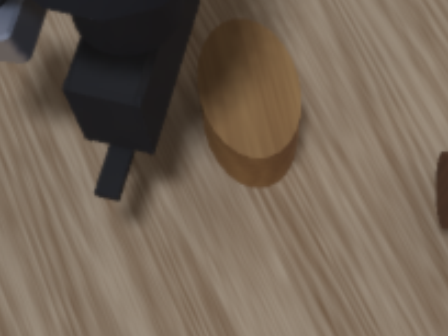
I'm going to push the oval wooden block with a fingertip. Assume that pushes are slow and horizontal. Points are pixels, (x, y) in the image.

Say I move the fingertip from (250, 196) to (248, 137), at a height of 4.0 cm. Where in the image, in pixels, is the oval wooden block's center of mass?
(249, 104)

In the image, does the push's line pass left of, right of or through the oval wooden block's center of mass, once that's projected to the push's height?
Through it

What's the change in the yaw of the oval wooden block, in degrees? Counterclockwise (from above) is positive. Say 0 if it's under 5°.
0
